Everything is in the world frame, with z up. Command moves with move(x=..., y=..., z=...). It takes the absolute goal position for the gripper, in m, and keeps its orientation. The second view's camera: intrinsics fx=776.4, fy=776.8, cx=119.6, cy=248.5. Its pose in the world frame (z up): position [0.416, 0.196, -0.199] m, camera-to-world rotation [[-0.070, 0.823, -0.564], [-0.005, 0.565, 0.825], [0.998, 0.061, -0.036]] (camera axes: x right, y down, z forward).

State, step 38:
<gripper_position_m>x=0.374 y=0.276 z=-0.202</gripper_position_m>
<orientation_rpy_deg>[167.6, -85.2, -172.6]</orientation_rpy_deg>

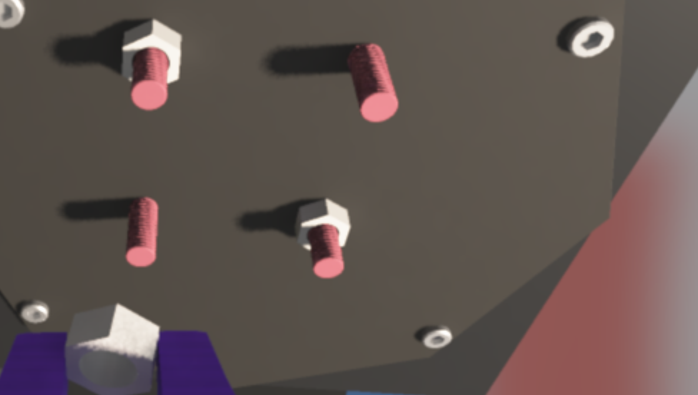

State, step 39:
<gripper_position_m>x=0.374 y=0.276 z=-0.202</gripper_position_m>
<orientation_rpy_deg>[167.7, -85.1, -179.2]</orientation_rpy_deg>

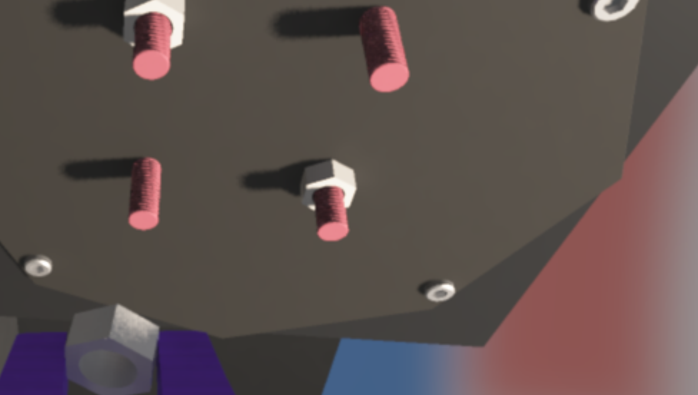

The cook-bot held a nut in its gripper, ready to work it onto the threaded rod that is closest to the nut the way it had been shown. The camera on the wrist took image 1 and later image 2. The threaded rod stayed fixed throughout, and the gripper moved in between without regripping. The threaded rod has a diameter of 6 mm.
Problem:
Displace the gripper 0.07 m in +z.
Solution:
move(x=0.374, y=0.276, z=-0.132)
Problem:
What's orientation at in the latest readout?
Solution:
[167.7, -85.1, -179.2]
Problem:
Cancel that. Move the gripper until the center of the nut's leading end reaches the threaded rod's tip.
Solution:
move(x=0.324, y=0.281, z=-0.200)
